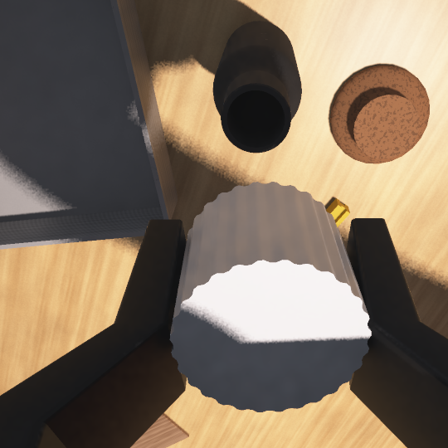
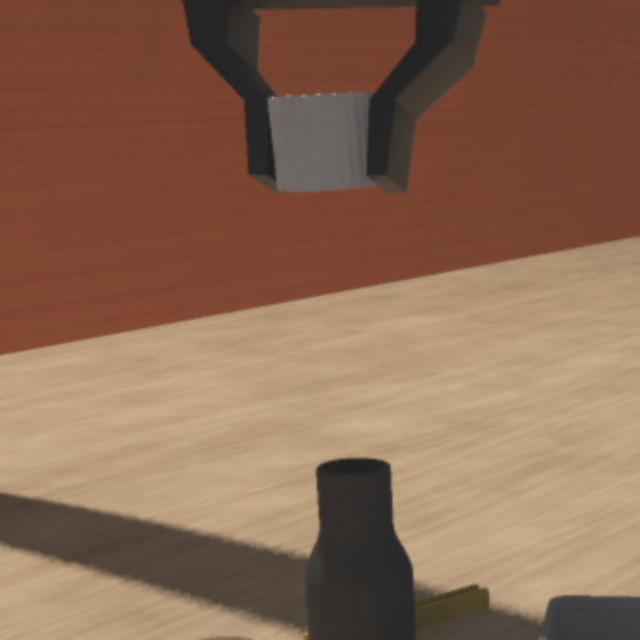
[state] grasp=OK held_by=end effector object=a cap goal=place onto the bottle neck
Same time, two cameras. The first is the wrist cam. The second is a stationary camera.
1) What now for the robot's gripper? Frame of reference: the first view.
Swing the cap's tail end 3° to the left, pivoting on its leading end. Shift the cap 2.7 mm to the left. Then guide it straight on.
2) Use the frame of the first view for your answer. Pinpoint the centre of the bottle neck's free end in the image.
(255, 119)
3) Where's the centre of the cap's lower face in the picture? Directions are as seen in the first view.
(263, 253)
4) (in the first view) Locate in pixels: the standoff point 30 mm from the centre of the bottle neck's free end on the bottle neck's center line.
(254, 154)
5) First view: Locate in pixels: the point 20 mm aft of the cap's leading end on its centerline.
(269, 324)
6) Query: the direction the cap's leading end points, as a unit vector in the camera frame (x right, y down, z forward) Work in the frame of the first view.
[-0.04, -0.53, 0.84]
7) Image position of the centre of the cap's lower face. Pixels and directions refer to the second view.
(329, 187)
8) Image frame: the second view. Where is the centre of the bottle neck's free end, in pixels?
(353, 466)
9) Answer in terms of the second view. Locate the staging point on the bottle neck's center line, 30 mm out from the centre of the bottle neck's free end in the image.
(347, 364)
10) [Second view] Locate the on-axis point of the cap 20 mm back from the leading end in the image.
(321, 111)
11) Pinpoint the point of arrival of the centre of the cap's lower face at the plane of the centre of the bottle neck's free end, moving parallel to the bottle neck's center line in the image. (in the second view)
(344, 465)
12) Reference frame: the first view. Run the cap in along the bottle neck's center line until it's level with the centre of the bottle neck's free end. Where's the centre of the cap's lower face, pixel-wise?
(264, 119)
